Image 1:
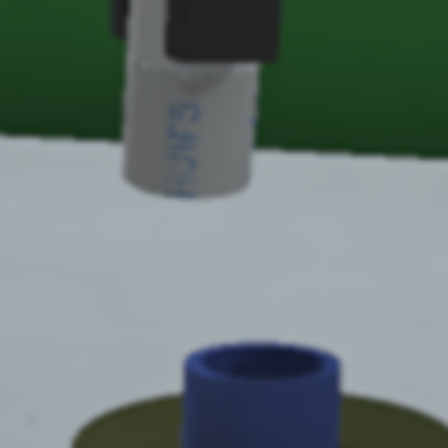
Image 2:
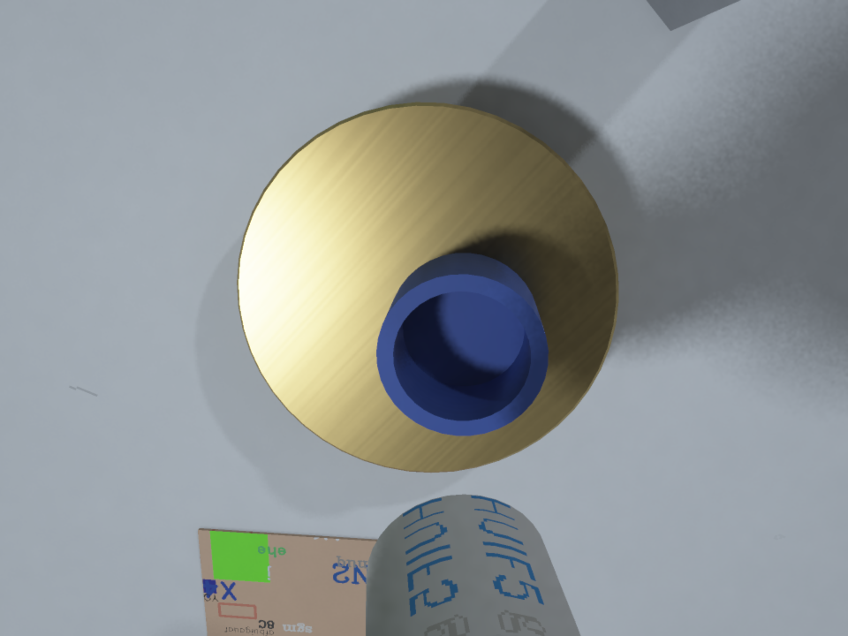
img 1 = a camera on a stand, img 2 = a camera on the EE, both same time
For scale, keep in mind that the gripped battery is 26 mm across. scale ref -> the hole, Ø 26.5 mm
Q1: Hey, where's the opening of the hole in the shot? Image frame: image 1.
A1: (263, 361)
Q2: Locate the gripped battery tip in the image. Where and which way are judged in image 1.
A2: (186, 178)
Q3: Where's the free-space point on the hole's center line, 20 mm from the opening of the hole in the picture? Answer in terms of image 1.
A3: (266, 269)
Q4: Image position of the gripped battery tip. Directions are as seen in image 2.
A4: (457, 572)
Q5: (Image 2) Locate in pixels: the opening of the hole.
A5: (461, 358)
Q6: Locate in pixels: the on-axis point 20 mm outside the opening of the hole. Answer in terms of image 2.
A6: (458, 400)
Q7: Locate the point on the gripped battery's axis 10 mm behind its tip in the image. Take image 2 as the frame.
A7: (467, 624)
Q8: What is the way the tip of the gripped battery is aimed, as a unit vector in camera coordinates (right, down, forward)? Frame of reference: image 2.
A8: [-0.08, -0.30, 0.95]
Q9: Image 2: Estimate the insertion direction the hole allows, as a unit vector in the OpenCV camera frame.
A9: [0.07, -0.29, 0.95]
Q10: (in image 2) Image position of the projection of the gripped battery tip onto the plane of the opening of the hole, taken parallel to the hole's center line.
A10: (463, 441)
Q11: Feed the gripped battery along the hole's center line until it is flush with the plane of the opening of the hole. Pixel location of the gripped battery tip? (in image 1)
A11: (181, 367)
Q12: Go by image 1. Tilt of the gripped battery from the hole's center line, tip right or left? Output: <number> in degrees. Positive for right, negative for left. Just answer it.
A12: -1.8
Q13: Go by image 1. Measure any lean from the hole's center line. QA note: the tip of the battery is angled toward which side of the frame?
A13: Left
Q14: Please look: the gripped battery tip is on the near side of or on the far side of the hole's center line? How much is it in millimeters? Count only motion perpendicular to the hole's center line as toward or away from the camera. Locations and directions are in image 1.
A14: 5 mm to the near side
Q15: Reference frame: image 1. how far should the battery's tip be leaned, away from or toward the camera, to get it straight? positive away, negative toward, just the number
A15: -8.4°
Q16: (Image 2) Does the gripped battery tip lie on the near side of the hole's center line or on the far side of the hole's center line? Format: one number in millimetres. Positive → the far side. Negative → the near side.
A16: 18
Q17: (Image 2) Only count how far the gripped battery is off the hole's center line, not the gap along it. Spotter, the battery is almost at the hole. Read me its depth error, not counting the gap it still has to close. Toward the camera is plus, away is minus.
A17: -18 mm
